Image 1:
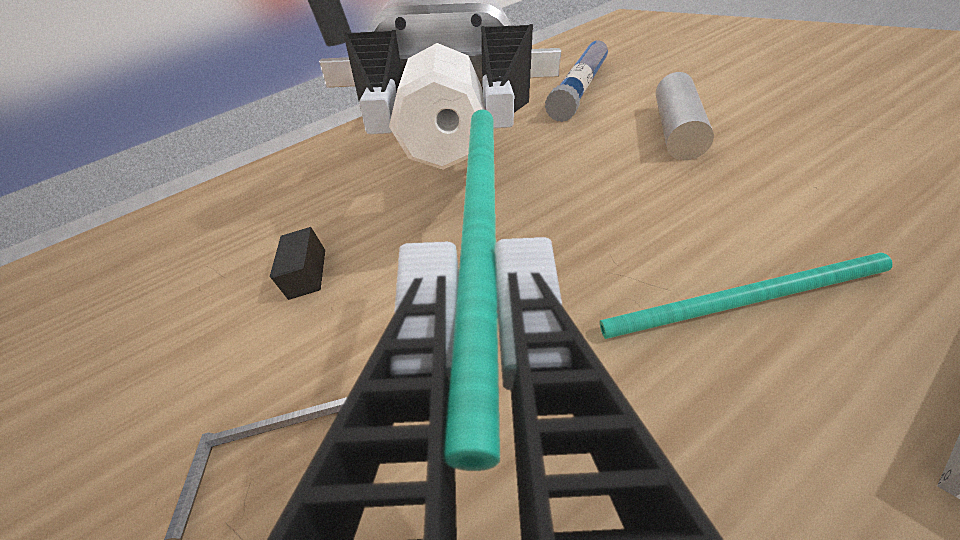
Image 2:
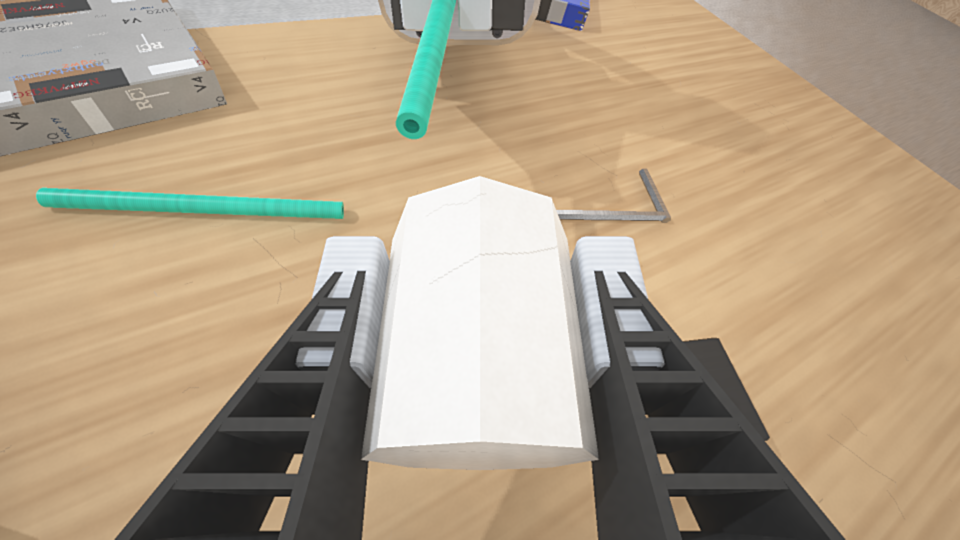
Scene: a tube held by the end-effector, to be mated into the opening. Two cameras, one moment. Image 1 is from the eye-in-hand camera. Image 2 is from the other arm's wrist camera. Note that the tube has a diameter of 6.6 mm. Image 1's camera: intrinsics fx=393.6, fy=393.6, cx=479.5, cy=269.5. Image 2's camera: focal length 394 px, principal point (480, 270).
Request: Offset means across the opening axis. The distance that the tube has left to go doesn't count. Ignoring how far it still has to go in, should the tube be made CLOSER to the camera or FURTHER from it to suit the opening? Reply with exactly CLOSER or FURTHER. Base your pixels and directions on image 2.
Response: FURTHER
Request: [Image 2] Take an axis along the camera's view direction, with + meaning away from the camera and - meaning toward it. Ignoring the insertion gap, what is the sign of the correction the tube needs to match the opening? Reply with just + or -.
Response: +
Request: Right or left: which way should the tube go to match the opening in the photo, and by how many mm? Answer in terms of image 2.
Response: Right, 12 mm
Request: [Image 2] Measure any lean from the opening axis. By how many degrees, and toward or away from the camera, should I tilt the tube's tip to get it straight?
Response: 2 degrees, away from the camera.
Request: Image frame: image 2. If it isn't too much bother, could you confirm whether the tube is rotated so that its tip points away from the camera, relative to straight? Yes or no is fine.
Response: No
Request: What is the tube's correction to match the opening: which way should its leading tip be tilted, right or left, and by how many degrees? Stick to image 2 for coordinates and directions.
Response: Right, 4 degrees
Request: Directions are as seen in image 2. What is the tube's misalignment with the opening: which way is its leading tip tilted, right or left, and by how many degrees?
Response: Left, 4 degrees
